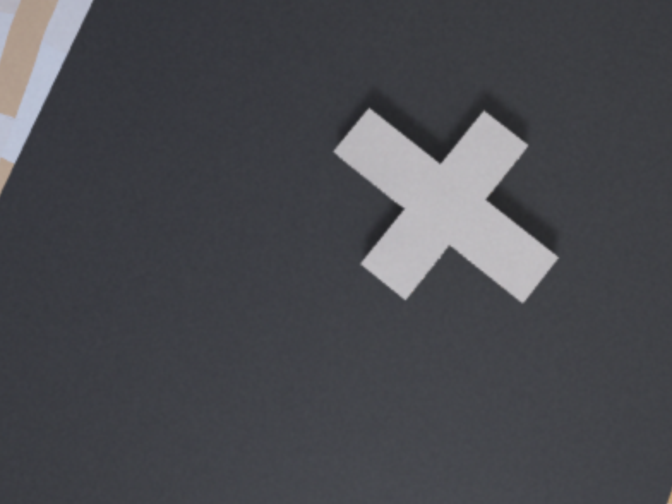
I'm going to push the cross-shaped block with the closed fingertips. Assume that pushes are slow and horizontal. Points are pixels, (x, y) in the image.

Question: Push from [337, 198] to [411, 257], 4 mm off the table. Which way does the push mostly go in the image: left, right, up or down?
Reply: right

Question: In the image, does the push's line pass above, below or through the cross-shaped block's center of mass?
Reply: Below it

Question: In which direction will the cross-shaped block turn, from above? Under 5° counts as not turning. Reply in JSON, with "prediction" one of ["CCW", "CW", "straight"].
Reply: {"prediction": "CCW"}
